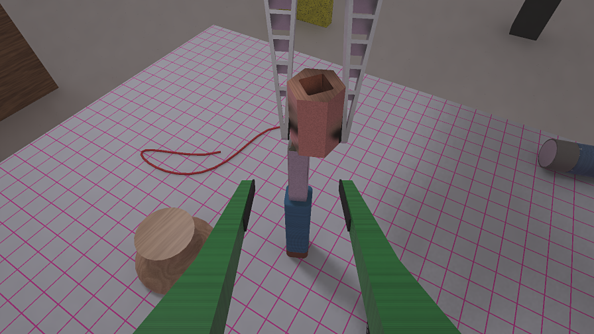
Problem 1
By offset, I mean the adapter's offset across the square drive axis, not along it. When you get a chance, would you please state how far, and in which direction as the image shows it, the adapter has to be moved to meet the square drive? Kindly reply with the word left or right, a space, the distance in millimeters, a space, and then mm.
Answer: left 9 mm
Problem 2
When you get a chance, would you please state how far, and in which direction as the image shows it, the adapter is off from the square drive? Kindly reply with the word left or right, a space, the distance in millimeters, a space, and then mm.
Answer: right 9 mm
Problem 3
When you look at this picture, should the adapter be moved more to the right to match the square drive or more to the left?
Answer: left
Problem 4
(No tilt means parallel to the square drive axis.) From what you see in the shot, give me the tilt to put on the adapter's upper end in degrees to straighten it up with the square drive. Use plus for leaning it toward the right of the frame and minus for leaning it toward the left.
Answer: 2°
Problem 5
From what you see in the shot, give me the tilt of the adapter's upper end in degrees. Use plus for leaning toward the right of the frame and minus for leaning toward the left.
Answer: -2°
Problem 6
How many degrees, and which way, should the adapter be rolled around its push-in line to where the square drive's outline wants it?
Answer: 26° clockwise.
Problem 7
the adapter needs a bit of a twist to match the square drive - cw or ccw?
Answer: cw
